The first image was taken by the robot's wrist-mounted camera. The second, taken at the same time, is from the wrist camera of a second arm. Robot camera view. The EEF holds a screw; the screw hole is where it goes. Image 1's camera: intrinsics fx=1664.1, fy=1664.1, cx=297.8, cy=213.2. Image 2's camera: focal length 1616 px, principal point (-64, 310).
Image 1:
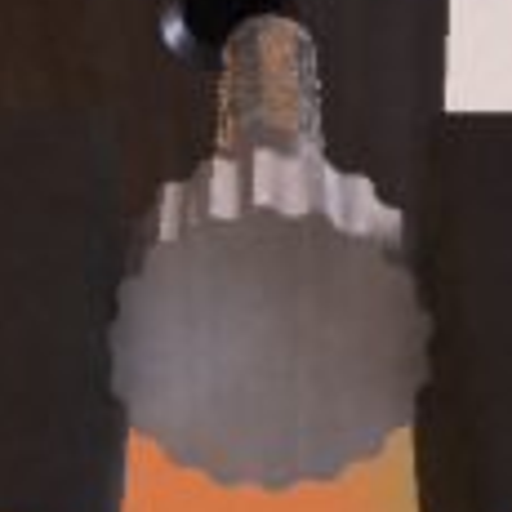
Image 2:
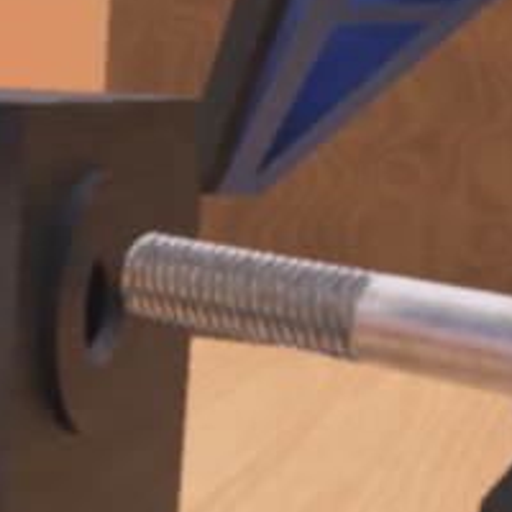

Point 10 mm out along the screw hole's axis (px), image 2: (208, 316)

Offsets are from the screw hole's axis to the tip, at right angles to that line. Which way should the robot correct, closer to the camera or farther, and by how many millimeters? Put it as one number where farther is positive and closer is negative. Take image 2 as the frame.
-1.2 mm
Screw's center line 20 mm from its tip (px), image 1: (269, 150)
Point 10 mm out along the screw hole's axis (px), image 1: (234, 98)
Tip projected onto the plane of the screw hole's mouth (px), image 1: (267, 33)
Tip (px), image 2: (145, 274)

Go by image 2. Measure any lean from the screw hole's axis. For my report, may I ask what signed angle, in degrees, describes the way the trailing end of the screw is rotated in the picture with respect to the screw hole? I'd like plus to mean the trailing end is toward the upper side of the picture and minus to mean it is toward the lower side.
-5°

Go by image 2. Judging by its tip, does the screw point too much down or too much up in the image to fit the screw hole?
up
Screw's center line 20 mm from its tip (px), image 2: (328, 310)
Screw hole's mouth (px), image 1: (230, 20)
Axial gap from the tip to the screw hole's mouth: 3.2 mm
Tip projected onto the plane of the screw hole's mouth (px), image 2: (113, 271)
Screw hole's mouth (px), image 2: (105, 304)
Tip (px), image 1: (268, 57)

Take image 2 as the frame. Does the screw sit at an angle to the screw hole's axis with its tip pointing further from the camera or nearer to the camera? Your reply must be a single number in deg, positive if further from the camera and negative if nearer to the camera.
20
